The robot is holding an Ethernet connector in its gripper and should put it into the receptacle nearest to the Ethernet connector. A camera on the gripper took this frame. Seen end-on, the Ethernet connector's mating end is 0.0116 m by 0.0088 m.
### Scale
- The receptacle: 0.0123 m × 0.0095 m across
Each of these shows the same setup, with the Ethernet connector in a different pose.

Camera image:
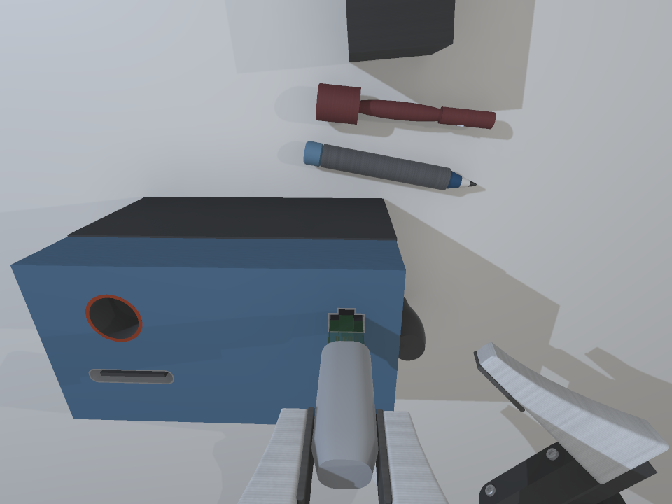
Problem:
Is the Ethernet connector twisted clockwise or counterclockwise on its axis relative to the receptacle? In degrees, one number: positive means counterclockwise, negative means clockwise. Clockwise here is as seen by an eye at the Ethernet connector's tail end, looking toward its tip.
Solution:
0
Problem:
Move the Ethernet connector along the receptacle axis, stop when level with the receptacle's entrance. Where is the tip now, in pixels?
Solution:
(346, 323)
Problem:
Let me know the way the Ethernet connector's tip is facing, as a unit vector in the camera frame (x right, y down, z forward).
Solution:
[0.03, -0.40, 0.92]

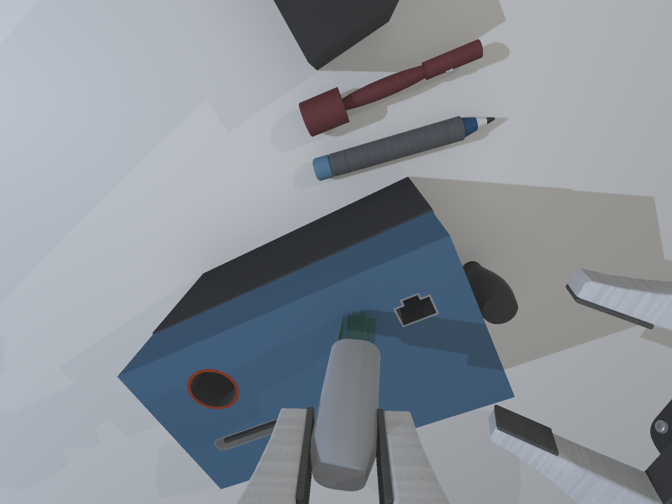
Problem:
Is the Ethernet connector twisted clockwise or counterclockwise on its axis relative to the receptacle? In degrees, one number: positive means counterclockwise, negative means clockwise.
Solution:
-27
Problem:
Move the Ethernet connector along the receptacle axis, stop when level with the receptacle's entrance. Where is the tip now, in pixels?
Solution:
(359, 322)
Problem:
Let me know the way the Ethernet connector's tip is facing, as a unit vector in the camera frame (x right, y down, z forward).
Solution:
[0.14, -0.44, 0.89]

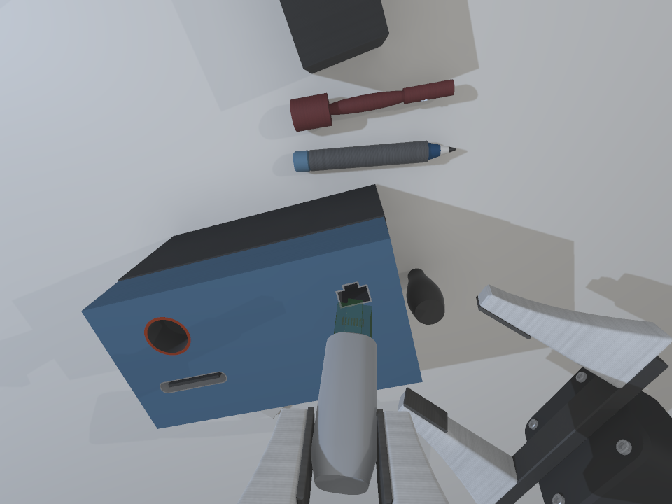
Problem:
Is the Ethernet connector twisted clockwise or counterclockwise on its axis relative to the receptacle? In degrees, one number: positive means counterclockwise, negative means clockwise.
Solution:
-19
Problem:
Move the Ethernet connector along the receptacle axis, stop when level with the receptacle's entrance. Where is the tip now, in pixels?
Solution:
(353, 276)
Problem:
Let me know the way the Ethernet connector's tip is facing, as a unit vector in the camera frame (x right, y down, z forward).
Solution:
[0.09, -0.59, 0.80]

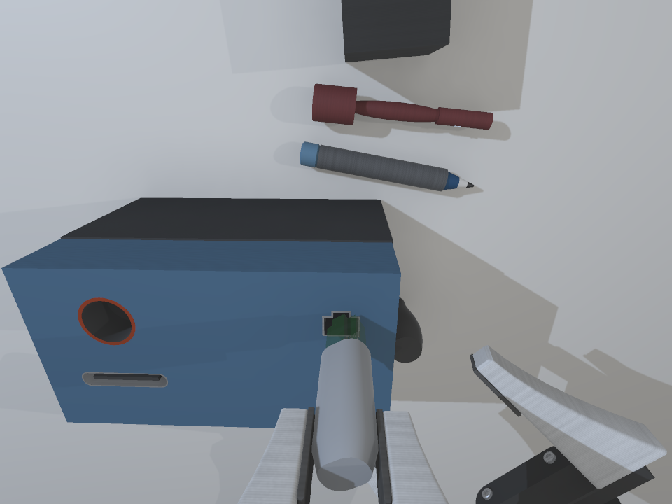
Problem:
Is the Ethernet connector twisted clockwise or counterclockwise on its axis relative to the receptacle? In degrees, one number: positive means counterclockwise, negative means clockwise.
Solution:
31
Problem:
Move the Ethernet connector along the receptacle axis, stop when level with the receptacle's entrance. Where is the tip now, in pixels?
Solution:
(346, 325)
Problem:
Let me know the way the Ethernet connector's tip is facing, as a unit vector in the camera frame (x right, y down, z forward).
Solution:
[0.03, -0.40, 0.91]

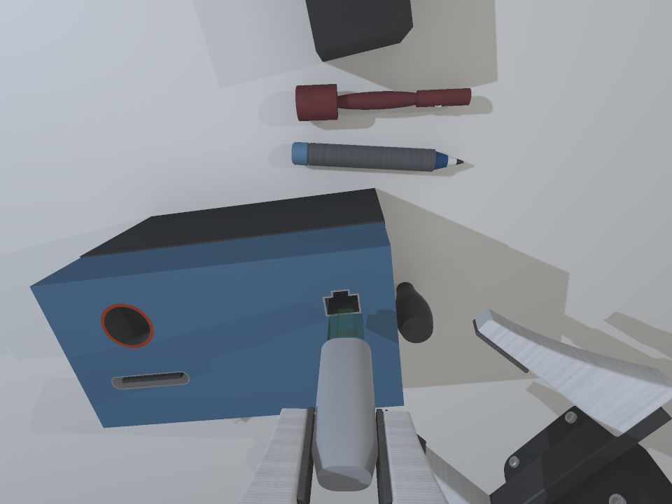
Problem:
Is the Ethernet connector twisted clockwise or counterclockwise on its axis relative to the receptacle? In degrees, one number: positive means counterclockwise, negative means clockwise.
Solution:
-4
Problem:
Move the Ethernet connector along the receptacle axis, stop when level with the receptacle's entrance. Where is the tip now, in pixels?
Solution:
(346, 306)
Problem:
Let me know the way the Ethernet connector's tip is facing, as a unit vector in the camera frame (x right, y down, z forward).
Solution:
[0.03, -0.47, 0.88]

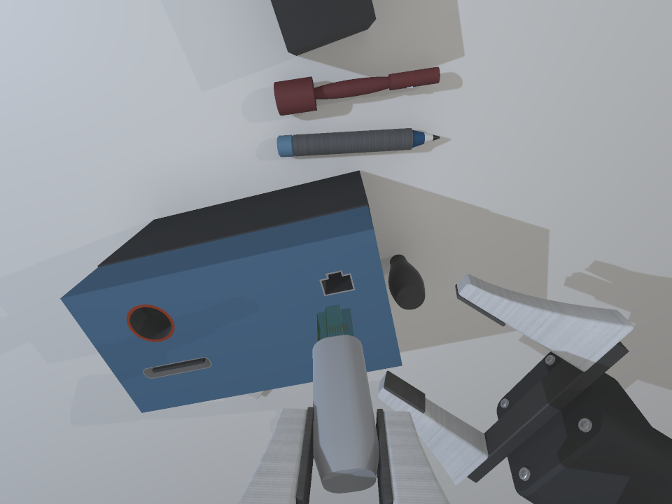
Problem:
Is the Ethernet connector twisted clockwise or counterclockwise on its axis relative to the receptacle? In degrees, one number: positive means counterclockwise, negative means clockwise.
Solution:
-5
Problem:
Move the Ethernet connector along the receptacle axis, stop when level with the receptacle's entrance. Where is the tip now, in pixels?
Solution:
(334, 276)
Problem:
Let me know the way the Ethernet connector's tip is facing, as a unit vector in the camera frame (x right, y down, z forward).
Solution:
[-0.06, -0.51, 0.86]

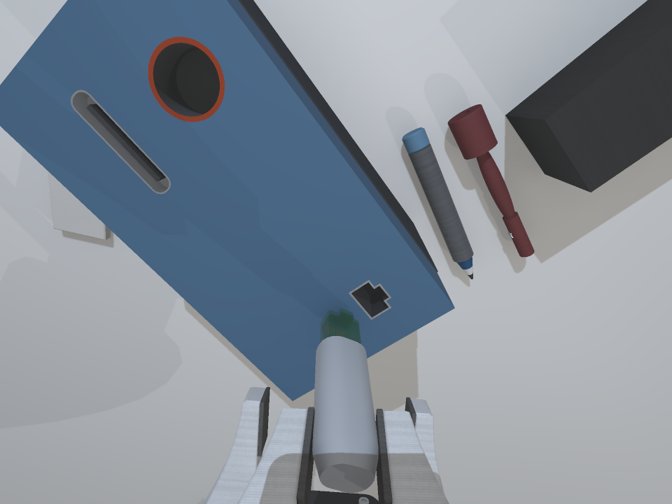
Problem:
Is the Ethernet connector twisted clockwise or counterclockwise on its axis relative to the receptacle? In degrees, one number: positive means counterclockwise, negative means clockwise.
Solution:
26
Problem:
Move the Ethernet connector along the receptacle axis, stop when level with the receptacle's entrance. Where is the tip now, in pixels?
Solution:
(339, 319)
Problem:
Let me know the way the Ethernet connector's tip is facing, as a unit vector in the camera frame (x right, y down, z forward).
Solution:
[-0.02, -0.47, 0.88]

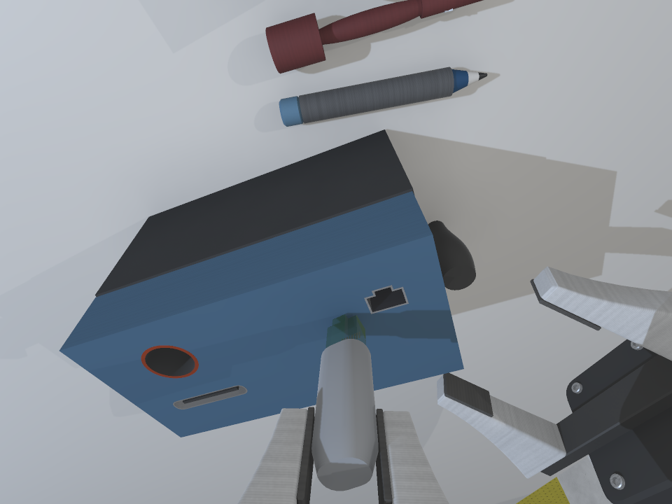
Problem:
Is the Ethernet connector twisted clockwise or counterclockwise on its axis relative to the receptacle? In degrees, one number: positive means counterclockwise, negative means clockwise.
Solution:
9
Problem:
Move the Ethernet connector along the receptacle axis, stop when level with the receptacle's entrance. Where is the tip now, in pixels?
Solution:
(345, 323)
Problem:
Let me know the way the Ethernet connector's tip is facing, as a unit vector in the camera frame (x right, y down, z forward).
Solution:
[0.03, -0.40, 0.92]
